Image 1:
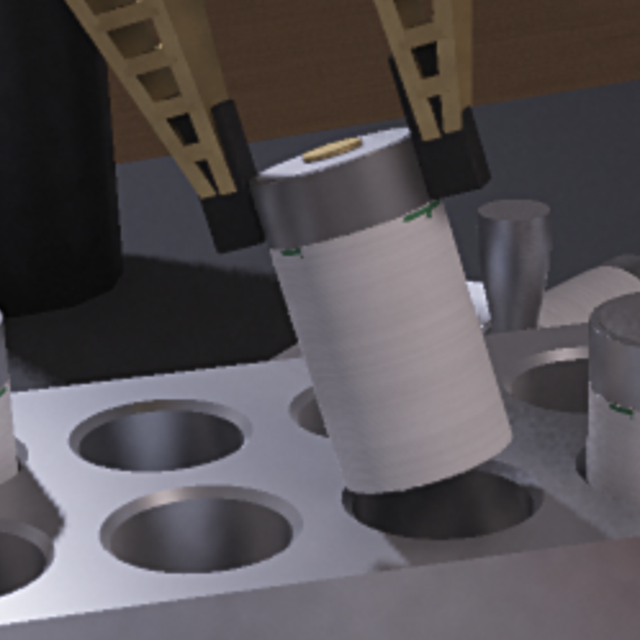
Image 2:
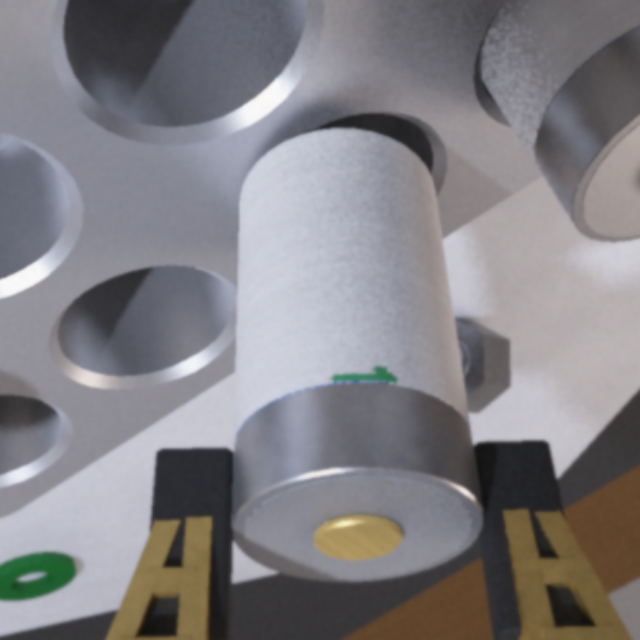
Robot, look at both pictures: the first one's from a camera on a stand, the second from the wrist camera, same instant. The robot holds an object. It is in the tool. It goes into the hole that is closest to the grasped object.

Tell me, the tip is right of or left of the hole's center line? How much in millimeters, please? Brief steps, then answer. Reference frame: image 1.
Tip at (428, 461), hole at (442, 495)
Gap along the axis ≈ 4.8 mm
Pushed straight in, it lands at (428, 484)
Its miss has a component of 12.9 px left
Scale that way ≈ 5.33 px/mm
Offset = 12.9 / 5.33 = 2.4 mm
=> 2.4 mm left
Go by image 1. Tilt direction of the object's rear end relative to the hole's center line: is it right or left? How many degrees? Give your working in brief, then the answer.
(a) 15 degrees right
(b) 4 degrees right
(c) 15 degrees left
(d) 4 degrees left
Tip at (428, 461)
50 mm back along its center line: (350, 210)
If it were straight, that would be at (422, 208)
The difference has a component of 72.6 px left
At about 5.52 px/mm, that's 72.6 / 5.52 = 13.2 mm
Its rear end leans asin(13.2 / 50) = 15° that way, so its tip points right
=> c
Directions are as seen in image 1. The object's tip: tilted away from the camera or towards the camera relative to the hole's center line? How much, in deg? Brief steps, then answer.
If it were straight, the object would be seen about 66° from end-on
It's seen about 75° from end-on
Its rear end leans 75 - 66 = 9° away from the camera, so its tip points towards the camera
=> 9 degrees towards
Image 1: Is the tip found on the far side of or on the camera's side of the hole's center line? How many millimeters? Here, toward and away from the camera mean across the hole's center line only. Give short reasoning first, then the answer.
Image 1: tip at (428, 461), hole at (442, 495)
Image 2: tip at (337, 204), hole at (347, 197)
Let g be the gap along the axis, d the offset away from image 1's camera, and s the offset to the right in image 1
s ≈ -2.4 mm
In image 1 it looks 6.6 mm out along the axis: 0.91 g + 0.42 d = 6.6
In image 2 it looks 0.4 mm out along the axis: 0.78 g - 0.63 d + 0.04 s = 0.4
Solving: g = 4.8 mm, d = 5.2 mm
=> 5.2 mm to the far side
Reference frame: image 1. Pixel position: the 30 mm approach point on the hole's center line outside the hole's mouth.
(439, 346)
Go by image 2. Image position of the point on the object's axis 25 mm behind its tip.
(344, 319)
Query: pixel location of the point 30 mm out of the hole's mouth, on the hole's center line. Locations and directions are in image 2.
(410, 329)
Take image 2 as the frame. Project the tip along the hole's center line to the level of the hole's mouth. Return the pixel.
(328, 184)
